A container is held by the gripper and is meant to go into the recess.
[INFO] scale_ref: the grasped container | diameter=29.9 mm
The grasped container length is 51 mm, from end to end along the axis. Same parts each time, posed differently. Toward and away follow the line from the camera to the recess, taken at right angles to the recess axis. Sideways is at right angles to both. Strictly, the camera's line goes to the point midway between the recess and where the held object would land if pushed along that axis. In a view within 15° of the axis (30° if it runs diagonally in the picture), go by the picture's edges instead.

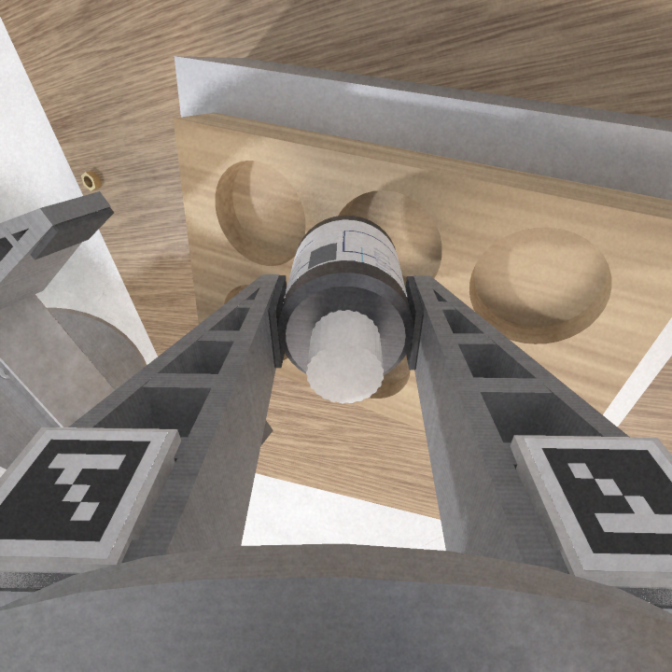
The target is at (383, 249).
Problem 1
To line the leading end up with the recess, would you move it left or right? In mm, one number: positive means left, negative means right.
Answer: -8.1

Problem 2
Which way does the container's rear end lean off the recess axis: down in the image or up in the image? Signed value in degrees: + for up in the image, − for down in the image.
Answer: -1.1

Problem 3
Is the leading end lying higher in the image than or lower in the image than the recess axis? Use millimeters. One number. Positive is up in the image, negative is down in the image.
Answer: -1.3

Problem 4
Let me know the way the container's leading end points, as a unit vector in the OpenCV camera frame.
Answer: [0.03, -0.57, 0.82]

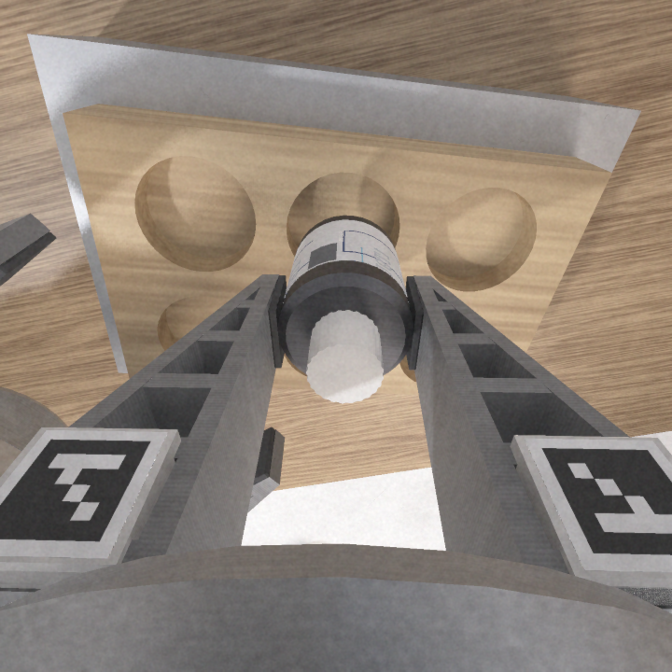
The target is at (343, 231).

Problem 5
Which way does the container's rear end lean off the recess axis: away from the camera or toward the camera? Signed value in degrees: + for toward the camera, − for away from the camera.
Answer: 1.4

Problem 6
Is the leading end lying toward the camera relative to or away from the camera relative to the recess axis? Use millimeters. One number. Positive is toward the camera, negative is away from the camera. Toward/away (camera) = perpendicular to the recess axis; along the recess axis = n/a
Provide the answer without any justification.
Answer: -5.0

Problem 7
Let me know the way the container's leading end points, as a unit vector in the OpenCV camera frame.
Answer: [0.03, -0.57, 0.82]

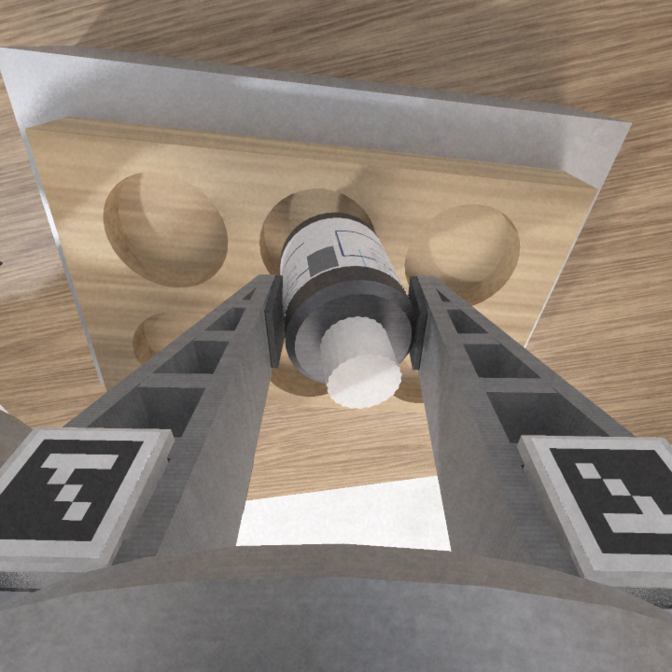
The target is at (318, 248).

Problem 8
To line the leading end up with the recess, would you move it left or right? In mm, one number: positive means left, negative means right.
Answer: 3.8

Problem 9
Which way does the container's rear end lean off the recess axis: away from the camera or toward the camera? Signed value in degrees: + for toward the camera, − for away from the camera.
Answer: -2.7

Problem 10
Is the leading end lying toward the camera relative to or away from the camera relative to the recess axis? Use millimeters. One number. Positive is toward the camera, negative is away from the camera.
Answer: -0.8

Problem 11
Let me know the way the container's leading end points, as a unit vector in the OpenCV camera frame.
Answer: [-0.14, -0.62, 0.77]

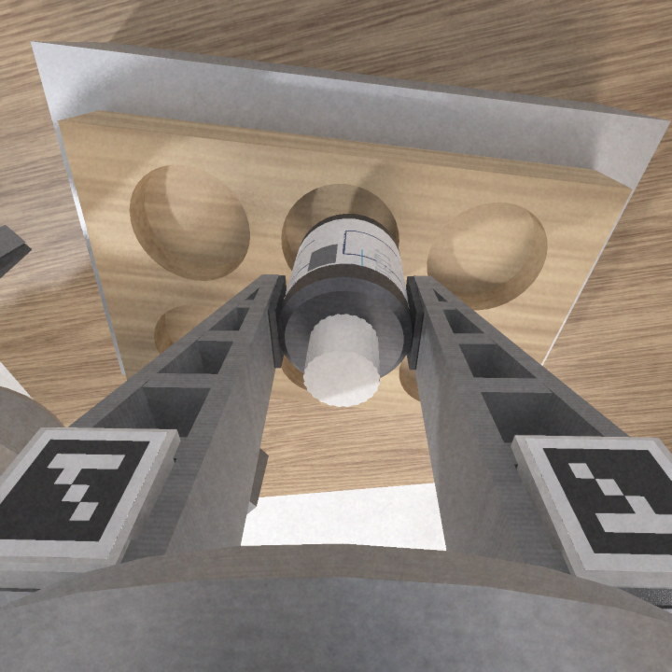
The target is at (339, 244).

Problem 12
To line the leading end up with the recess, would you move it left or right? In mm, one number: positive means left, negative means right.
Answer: 2.9

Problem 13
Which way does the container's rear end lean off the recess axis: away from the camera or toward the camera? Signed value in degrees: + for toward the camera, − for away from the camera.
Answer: -1.5

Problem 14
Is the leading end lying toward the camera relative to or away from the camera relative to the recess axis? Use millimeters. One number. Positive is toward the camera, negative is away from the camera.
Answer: -2.7

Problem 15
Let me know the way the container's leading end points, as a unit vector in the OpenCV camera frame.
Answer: [0.05, -0.60, 0.80]

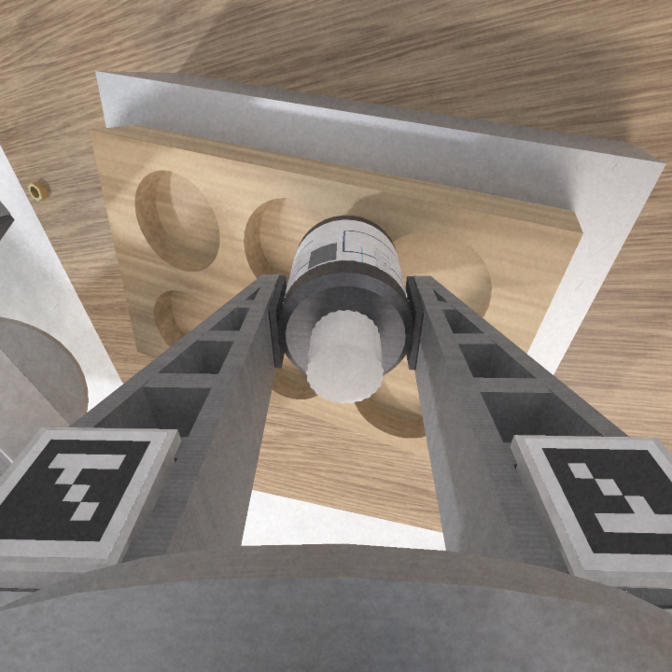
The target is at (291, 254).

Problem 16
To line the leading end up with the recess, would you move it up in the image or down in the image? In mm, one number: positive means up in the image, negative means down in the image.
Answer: 12.9

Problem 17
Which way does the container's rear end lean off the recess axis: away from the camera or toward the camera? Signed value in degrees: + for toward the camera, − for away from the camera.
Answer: 12.7

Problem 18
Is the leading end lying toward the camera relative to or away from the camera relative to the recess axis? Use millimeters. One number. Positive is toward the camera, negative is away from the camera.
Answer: 16.0

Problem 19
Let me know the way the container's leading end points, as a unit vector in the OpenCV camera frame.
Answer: [0.03, -0.57, 0.82]

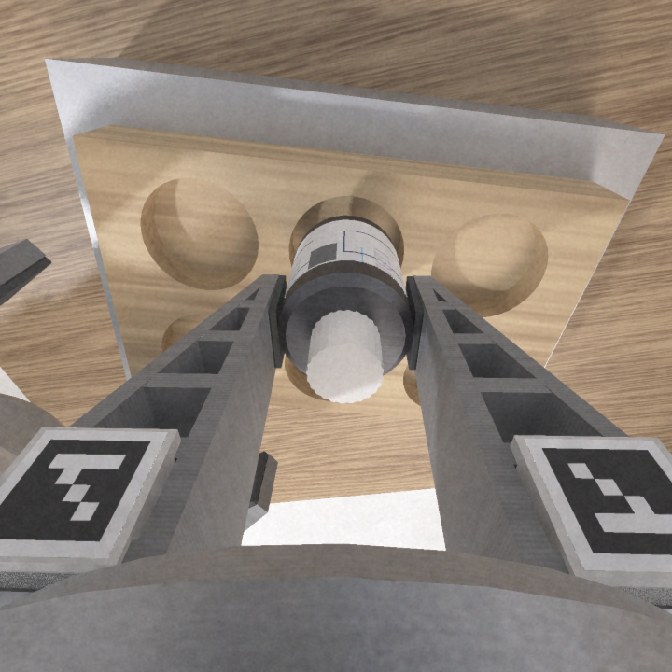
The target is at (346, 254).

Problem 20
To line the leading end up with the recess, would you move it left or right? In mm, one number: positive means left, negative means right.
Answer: 0.0

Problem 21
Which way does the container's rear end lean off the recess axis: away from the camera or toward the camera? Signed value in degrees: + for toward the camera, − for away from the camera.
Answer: 0.0

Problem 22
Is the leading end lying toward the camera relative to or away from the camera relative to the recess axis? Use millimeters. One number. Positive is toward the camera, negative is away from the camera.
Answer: 0.0

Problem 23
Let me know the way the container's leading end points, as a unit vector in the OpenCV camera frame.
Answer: [0.03, -0.57, 0.82]

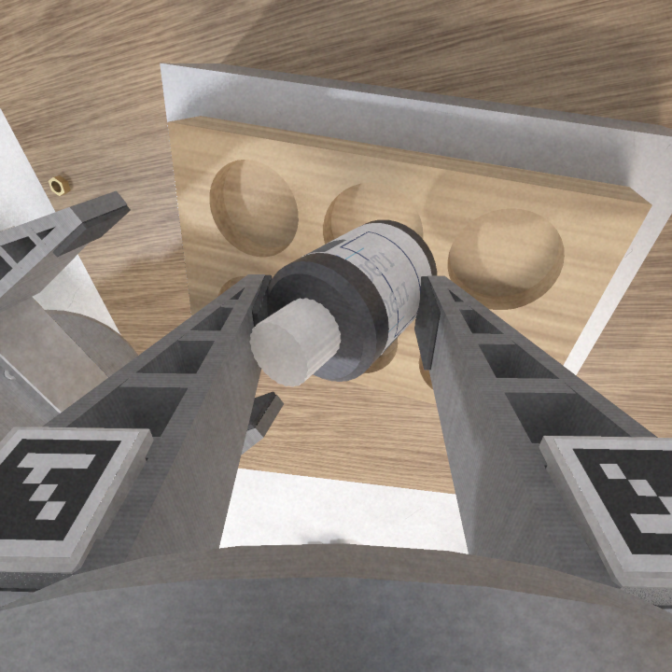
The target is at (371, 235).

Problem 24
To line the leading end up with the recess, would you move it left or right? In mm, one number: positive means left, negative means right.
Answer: 10.3

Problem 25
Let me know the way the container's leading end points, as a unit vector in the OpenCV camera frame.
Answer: [0.54, -0.45, 0.71]

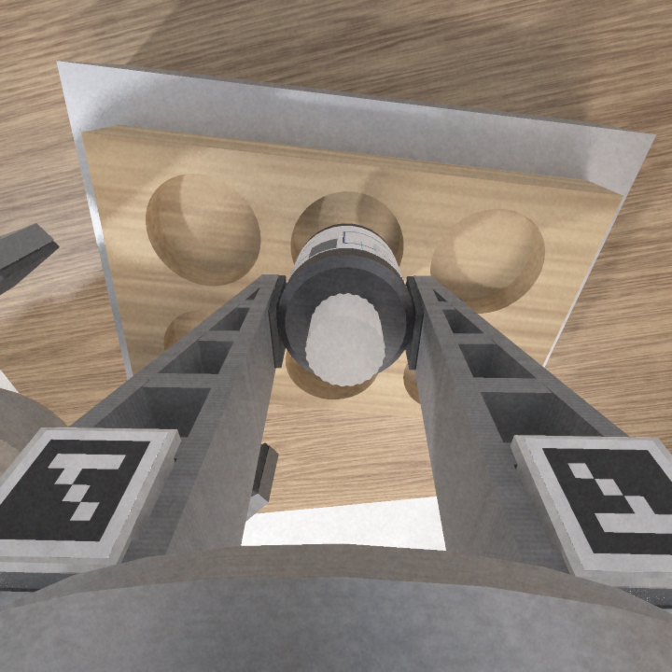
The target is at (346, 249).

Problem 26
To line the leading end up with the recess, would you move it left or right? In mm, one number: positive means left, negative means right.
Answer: -0.2

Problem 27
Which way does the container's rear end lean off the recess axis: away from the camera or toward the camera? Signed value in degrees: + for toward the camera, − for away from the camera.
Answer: 7.0

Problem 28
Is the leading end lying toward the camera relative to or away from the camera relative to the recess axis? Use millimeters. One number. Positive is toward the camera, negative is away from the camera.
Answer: -3.8

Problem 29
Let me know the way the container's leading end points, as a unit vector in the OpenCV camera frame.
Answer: [0.03, -0.43, 0.90]
